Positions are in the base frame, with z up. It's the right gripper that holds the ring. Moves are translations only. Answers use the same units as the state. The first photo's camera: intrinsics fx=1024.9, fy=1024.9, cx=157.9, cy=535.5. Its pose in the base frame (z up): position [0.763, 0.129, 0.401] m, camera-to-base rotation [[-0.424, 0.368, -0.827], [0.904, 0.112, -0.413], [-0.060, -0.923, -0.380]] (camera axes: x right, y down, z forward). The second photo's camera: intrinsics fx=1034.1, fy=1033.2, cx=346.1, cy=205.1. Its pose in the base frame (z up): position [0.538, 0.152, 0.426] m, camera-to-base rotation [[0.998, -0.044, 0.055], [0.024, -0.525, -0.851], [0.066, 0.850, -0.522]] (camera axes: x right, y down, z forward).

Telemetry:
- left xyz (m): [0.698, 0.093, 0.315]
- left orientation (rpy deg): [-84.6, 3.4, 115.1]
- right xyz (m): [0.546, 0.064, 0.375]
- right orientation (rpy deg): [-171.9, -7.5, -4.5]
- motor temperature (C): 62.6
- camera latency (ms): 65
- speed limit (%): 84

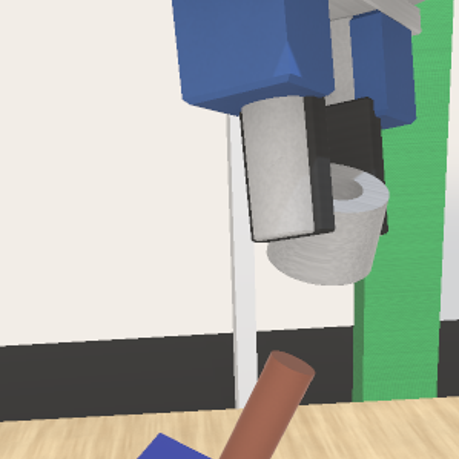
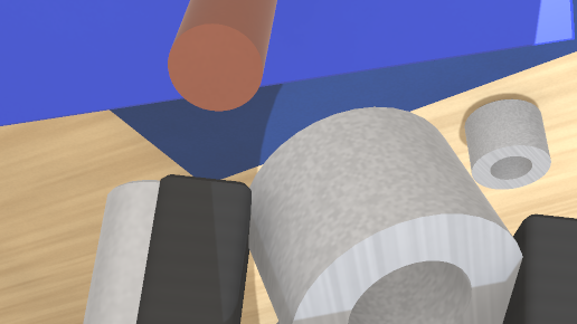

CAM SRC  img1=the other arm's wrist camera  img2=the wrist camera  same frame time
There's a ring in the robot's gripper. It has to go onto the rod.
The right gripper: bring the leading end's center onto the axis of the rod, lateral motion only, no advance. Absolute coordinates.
[0.529, 0.065, 0.373]
